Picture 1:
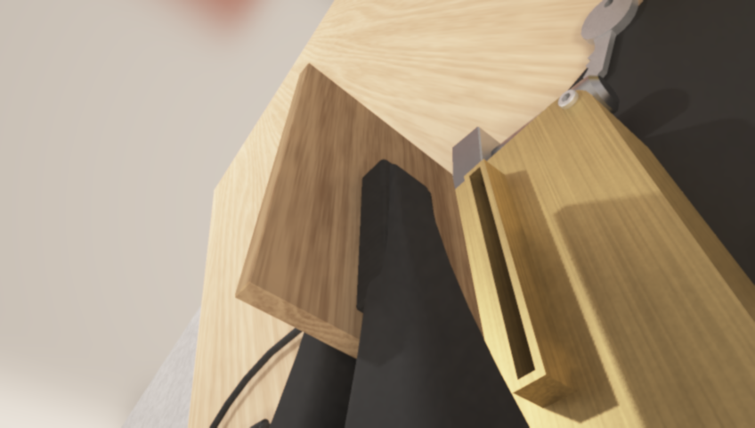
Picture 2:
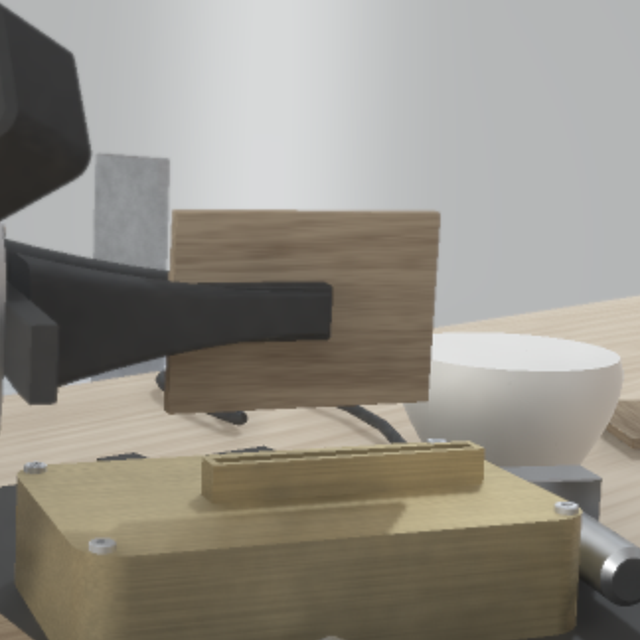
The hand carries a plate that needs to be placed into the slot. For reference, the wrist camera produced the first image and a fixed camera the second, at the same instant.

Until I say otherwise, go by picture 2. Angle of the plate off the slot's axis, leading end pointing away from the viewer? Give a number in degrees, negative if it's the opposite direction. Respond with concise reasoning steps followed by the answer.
If it were straight, the plate would be seen about 78° from end-on
It's seen about 76° from end-on
Its tail end leans 78 - 76 = 2° toward the viewer, so its leading end points away from the viewer
Final answer: +2
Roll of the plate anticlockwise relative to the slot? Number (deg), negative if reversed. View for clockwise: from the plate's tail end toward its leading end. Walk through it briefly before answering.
Across its leading end, its midline runs from (166, 412) to (424, 400)
Matched to the slot, that would run from (165, 412) to (424, 400)
So it's rolled about 0°
Final answer: 0
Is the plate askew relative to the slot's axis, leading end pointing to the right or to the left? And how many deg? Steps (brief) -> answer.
Leading end at (299, 406)
30 mm back along its center line: (306, 283)
If it were straight, that would be at (304, 283)
The difference has a component of 2.2 px to the right
At about 4.19 px/mm, that's 2.2 / 4.19 = 0.5 mm
Its tail end leans asin(0.5 / 30) = 1° that way, so its leading end points to the left
Final answer: left, 1°
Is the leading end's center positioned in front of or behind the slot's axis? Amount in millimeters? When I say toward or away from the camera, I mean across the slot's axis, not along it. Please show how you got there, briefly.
Picture 2: leading end at (299, 406), slot at (347, 452)
Picture 1: leading end at (464, 269), slot at (494, 251)
Let g be the gap along the axis, d the offset away from picture 2's camera, and s the offset to the right in picture 2
s ≈ -11.9 mm
In picture 2 it looks 10.5 mm out along the axis: 0.97 g + 0.24 d = 10.5
In picture 1 it looks 7.0 mm across the axis (down is positive): 0.6 d - 0.8 s = 7.0
Solving: g = 11.9 mm, d = -4.2 mm
Final answer: in front, 4.2 mm
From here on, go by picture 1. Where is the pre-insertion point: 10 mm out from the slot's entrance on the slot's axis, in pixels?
(465, 232)
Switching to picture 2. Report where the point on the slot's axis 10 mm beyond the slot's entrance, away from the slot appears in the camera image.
(348, 412)
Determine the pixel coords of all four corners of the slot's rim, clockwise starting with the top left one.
(211, 458), (466, 442), (474, 447), (218, 463)
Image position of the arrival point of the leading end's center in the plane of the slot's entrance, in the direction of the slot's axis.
(298, 454)
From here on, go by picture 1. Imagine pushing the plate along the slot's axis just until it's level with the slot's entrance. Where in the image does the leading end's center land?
(501, 292)
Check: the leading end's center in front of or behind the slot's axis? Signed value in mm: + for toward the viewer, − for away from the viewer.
+10.3
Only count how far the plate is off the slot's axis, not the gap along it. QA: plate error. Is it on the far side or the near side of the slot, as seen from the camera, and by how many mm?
Near side, 10.3 mm
